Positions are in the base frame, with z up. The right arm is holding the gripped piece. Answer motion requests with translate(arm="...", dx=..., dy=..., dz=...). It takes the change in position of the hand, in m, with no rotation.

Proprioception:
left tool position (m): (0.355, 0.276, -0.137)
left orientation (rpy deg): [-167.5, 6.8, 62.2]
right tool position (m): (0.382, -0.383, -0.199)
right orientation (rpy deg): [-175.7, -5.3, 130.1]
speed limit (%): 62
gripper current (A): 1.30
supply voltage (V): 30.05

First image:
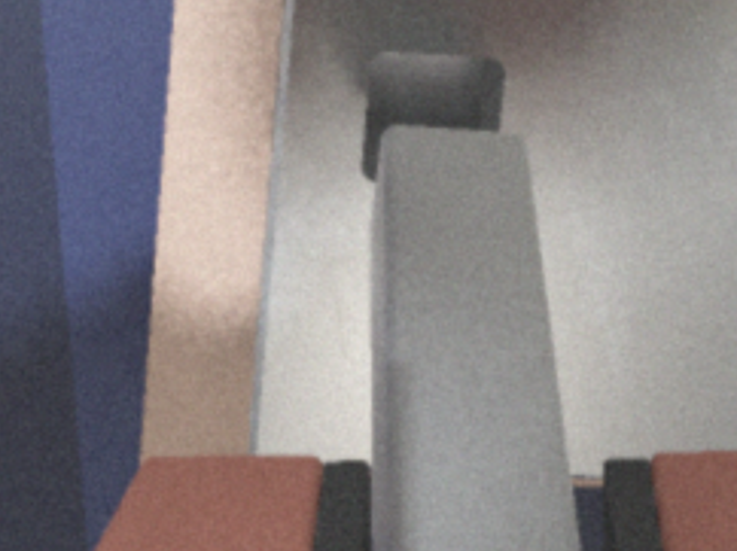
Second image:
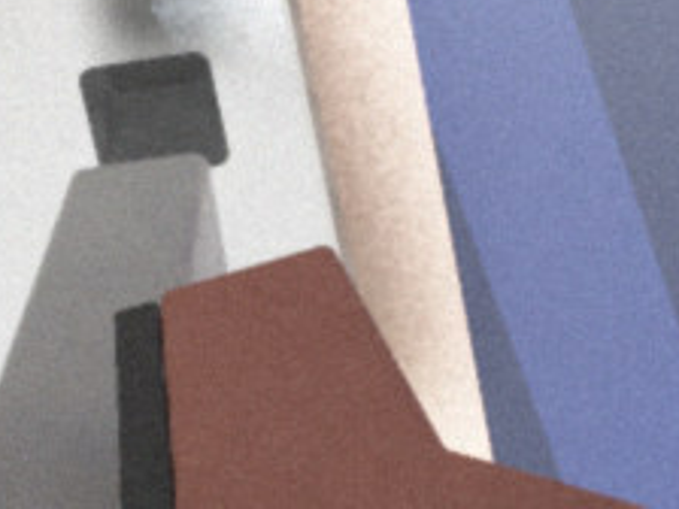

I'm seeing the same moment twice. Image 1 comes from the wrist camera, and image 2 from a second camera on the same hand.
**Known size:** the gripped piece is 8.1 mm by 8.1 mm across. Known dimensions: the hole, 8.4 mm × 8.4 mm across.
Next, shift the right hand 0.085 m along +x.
translate(arm="right", dx=0.085, dy=0.000, dz=0.000)

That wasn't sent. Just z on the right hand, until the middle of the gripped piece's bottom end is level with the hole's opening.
translate(arm="right", dx=0.000, dy=0.000, dz=-0.012)
